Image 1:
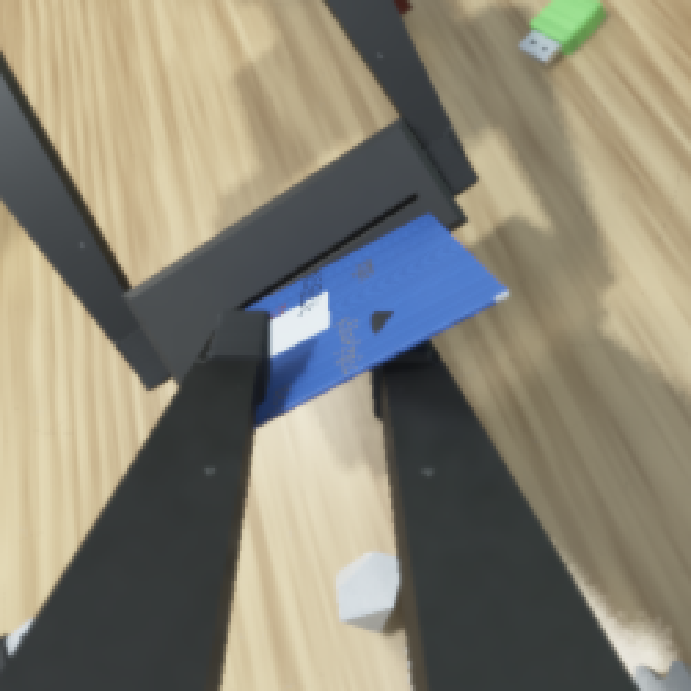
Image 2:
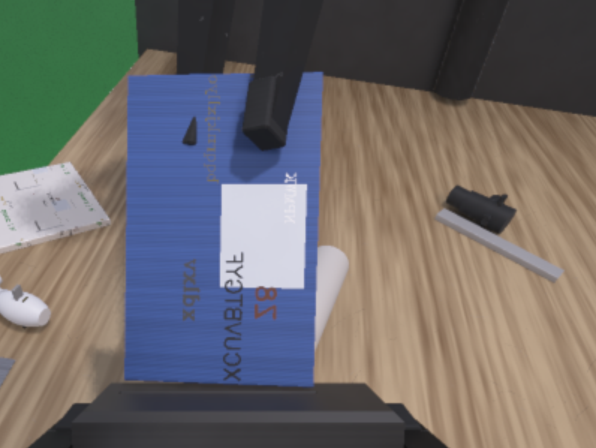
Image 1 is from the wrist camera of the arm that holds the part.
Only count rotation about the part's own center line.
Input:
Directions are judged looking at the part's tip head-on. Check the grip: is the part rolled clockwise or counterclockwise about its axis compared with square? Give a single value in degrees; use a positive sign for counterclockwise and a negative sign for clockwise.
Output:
-28

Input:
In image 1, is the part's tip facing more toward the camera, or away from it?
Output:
Away
